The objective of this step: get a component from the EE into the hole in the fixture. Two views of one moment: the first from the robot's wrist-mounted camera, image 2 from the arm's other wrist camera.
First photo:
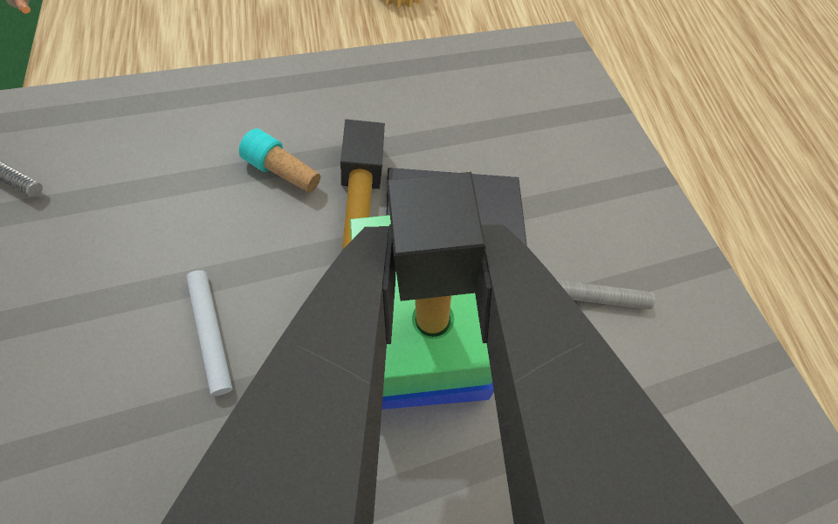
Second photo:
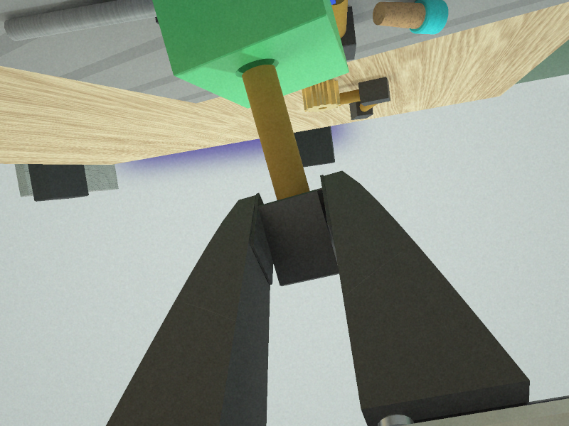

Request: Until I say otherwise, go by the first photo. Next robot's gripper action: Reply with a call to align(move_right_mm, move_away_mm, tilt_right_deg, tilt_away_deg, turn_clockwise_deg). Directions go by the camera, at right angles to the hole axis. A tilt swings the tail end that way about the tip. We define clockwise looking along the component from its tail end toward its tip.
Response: align(0.2, 0.0, 0, 0, 0)
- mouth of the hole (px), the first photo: [433, 318]
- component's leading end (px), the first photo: [432, 317]
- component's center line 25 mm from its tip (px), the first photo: [433, 290]
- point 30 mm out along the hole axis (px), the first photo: [434, 286]
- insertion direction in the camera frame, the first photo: [0.02, 0.44, 0.90]
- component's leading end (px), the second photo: [258, 72]
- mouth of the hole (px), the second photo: [257, 68]
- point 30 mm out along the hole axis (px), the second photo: [280, 152]
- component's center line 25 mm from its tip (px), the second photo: [278, 142]
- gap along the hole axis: 1 mm
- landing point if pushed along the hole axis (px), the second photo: [257, 68]
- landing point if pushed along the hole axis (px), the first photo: [432, 318]
